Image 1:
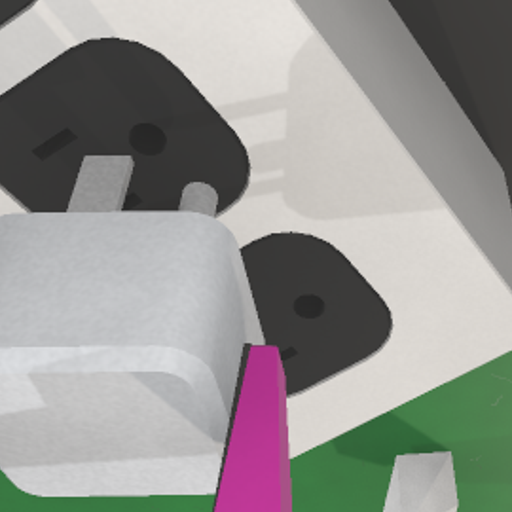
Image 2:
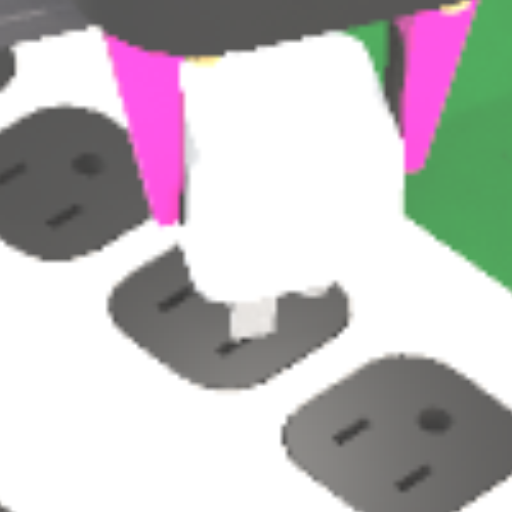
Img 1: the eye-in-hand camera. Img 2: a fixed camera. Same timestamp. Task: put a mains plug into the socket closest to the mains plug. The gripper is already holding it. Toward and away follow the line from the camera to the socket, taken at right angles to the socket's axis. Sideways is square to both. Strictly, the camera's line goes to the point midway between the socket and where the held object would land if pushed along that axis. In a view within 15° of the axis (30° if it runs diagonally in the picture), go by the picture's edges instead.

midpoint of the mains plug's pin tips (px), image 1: [159, 193]
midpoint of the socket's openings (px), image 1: [115, 159]
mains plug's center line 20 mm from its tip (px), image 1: [133, 297]
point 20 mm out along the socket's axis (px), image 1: [95, 245]
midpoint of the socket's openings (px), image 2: [229, 306]
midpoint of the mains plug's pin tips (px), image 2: [274, 295]
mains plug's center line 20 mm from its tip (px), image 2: [278, 211]
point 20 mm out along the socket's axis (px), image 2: [240, 208]
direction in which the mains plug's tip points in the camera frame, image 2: [0.08, 0.56, 0.82]
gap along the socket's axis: 4.2 mm
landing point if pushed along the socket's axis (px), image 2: [271, 315]
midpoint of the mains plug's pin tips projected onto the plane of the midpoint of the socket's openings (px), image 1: [162, 176]
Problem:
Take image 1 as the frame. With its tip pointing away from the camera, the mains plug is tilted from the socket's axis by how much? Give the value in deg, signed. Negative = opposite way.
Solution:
-9
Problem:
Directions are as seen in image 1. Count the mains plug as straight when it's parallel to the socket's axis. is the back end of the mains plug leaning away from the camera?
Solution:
yes
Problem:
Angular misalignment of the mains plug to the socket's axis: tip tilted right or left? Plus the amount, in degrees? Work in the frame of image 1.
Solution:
2° right
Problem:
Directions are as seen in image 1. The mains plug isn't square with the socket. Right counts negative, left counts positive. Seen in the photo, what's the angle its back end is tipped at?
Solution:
2°
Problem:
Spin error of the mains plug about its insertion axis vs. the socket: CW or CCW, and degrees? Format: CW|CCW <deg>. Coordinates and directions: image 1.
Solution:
CW 29
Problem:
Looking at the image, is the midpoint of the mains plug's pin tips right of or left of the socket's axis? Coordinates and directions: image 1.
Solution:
right
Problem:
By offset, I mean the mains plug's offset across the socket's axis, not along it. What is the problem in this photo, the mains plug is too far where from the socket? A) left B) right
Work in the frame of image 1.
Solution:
B
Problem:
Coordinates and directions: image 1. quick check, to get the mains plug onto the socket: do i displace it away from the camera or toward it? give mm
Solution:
toward the camera, 0.7 mm
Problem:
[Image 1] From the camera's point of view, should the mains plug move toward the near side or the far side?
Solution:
Toward the near side.
